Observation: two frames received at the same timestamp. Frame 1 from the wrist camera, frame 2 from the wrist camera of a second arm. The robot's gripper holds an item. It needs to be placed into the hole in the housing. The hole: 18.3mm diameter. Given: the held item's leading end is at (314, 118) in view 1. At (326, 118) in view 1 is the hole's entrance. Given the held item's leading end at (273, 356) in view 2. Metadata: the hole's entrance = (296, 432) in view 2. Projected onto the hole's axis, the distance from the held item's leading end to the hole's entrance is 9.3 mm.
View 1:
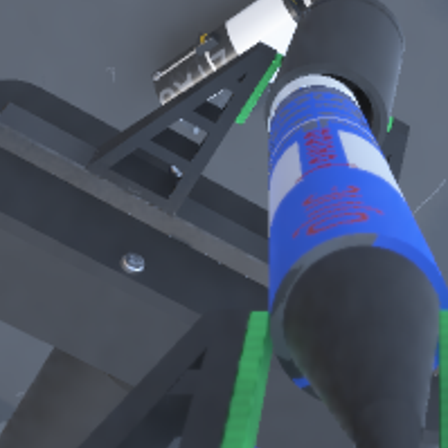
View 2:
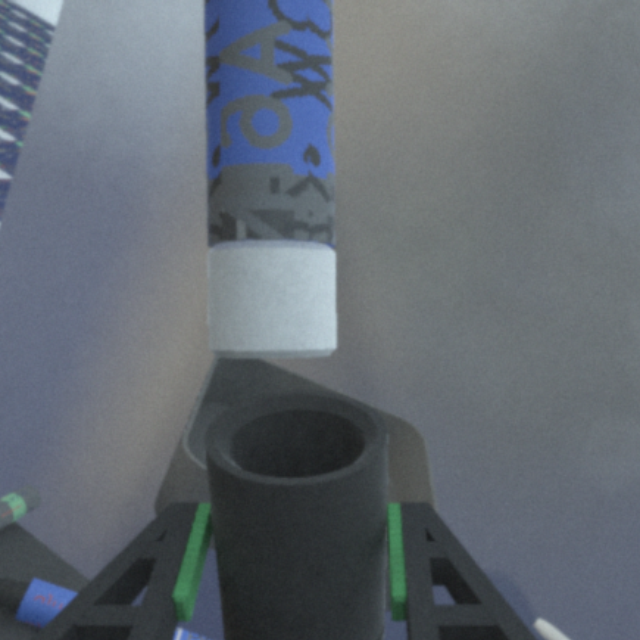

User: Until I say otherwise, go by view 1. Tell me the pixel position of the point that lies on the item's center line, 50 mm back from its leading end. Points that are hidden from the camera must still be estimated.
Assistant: (328, 175)

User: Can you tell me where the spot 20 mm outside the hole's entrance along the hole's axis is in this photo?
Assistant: (309, 172)

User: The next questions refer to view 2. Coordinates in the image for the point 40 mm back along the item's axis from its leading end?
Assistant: (269, 50)

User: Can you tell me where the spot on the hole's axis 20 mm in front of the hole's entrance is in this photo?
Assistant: (291, 291)

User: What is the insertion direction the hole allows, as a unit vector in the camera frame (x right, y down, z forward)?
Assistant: [0.00, 0.91, 0.42]

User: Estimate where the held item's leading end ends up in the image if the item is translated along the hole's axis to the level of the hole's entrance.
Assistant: (276, 417)

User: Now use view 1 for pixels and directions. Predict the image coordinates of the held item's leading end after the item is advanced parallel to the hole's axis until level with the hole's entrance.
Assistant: (322, 95)

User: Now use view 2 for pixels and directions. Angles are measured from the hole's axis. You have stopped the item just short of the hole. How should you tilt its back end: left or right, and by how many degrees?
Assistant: Left, 2°

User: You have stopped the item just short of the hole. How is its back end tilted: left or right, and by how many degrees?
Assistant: Right, 2°

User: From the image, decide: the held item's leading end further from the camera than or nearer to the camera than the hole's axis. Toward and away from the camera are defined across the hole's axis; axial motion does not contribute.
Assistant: further

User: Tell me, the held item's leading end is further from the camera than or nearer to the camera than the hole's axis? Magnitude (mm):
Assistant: further, 4.4 mm

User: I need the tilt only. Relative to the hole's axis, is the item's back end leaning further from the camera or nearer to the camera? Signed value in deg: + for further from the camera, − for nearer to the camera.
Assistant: 23

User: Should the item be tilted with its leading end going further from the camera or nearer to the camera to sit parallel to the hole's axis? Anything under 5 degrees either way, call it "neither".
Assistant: further

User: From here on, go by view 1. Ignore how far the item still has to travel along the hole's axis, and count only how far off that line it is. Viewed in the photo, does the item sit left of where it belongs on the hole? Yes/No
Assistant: Yes

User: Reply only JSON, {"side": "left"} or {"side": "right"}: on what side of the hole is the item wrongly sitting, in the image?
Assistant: {"side": "left"}

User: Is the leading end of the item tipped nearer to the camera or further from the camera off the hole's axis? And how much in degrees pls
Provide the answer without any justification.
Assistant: further, 22 degrees
